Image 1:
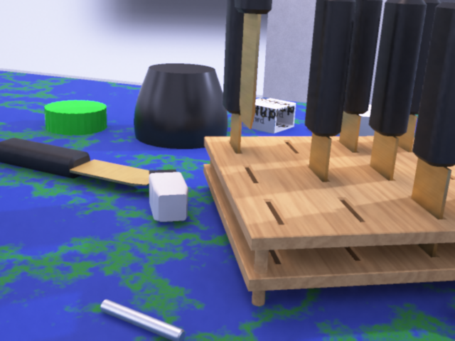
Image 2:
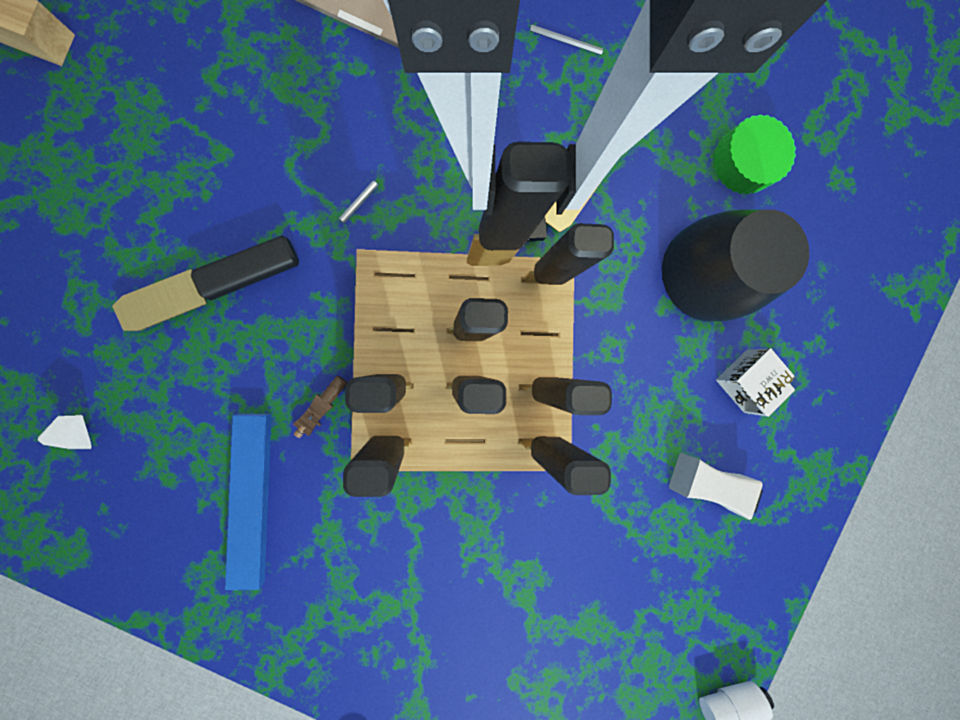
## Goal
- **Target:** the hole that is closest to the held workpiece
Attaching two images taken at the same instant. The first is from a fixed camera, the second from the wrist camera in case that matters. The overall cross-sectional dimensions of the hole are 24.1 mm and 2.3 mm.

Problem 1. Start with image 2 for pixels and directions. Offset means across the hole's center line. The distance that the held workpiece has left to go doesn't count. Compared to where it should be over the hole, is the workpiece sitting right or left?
right

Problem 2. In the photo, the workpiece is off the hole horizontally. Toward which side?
The right side

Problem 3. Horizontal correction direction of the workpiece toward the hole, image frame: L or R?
L

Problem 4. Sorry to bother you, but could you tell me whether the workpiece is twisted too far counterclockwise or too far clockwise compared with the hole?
Counterclockwise

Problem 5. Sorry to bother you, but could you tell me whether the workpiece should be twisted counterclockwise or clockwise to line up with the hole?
Clockwise

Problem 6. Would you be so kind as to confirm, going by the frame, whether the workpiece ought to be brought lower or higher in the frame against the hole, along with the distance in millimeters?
Lower, 2.4 mm
